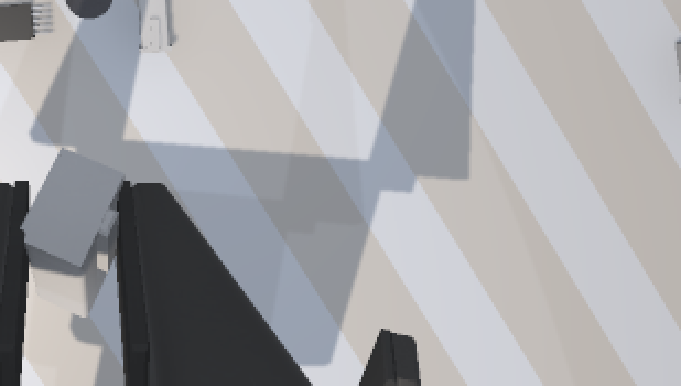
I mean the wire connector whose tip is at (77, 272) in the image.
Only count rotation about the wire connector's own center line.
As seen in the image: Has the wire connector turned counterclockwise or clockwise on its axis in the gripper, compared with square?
Clockwise
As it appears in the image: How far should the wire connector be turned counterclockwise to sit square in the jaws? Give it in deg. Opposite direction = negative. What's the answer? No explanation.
25
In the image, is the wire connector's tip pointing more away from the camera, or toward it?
Away
